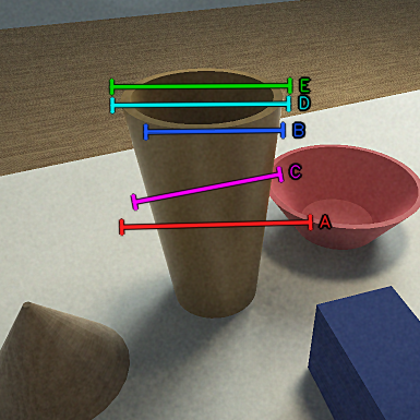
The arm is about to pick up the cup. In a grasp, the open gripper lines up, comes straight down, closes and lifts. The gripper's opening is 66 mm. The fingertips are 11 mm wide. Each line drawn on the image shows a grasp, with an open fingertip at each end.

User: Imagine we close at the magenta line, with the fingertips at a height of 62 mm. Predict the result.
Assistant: It's held firmly, and lifts cleanly.
